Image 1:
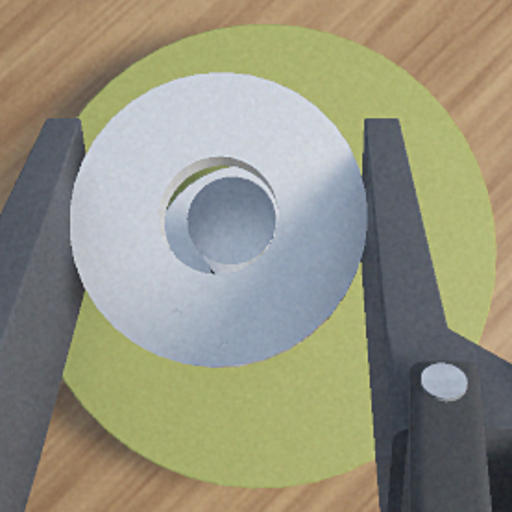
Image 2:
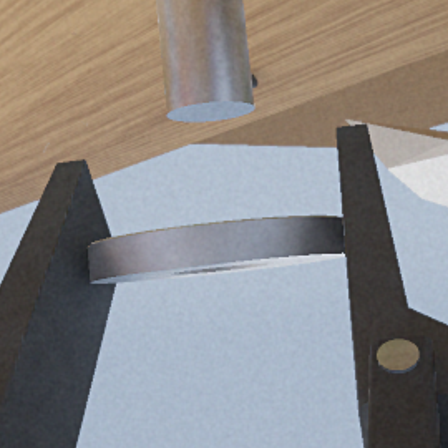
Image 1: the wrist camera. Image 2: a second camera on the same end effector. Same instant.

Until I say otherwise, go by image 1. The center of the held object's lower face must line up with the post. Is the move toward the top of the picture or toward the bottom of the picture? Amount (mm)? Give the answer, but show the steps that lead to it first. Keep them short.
Leading end at (221, 221), post at (231, 220)
Gap along the axis ≈ 20.5 mm
Pushed straight on, it lands at (231, 242)
Its miss has a component of 22.6 px toward the bottom of the picture
Scale that way ≈ 6.05 px/mm
Offset = 22.6 / 6.05 = 3.7 mm
So: up, 3.7 mm
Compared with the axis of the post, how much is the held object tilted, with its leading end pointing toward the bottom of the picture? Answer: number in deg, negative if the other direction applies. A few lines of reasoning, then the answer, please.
Leading end at (221, 221)
10 mm back along its center line: (215, 208)
If it were straight, that would be at (215, 208)
The difference has a component of 0.0 px toward the top of the picture
At about 7.38 px/mm, that's 0.0 / 7.38 = 0.0 mm
Its rear end leans asin(0.0 / 10) = 0° that way
So: 0
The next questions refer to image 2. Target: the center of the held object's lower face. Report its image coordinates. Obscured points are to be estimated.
(218, 233)
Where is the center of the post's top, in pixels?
(211, 112)
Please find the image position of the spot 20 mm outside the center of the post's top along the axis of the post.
(223, 231)
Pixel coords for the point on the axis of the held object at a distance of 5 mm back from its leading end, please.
(221, 264)
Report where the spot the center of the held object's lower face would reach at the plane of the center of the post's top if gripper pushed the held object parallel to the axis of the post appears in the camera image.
(206, 107)
